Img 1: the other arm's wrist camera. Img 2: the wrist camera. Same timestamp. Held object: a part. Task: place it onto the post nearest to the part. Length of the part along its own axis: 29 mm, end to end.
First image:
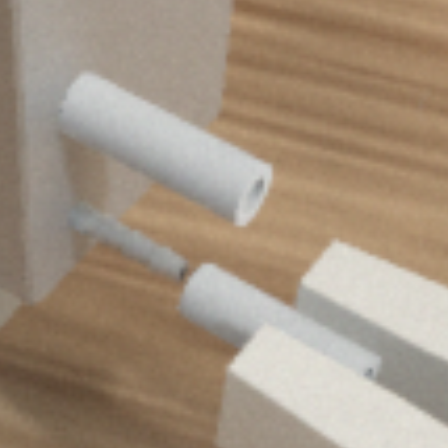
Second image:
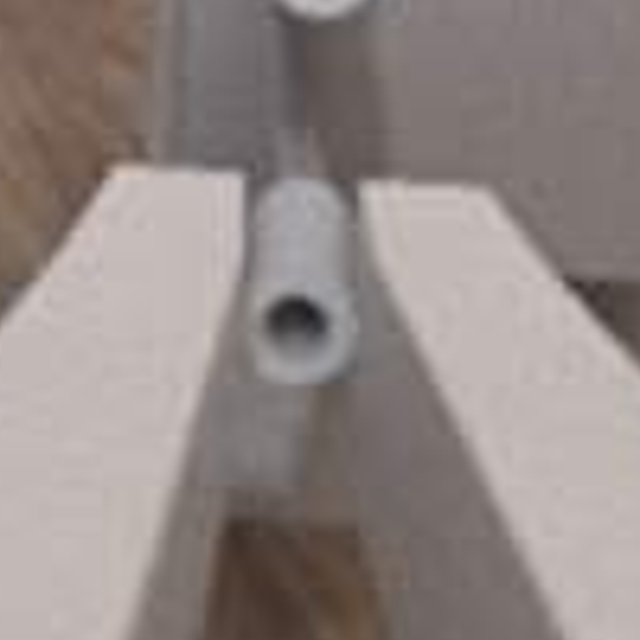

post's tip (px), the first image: (183, 272)
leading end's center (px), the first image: (194, 289)
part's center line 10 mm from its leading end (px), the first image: (252, 321)
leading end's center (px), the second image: (300, 229)
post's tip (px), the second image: (301, 198)
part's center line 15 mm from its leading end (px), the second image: (298, 276)
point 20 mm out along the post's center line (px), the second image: (305, 266)
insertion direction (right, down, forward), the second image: [0.01, -0.22, 0.98]
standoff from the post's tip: 2 mm
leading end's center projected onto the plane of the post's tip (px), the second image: (299, 222)
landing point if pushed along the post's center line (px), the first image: (182, 282)
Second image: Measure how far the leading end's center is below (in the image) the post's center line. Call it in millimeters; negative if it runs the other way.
2
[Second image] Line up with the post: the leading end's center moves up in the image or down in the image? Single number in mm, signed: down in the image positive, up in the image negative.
-2
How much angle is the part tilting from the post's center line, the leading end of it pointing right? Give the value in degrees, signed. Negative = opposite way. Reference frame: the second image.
1
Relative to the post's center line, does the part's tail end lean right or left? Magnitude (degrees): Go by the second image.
left, 1°
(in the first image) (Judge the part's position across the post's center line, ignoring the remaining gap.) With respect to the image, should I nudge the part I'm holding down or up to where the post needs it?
up
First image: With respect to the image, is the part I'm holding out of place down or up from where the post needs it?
down
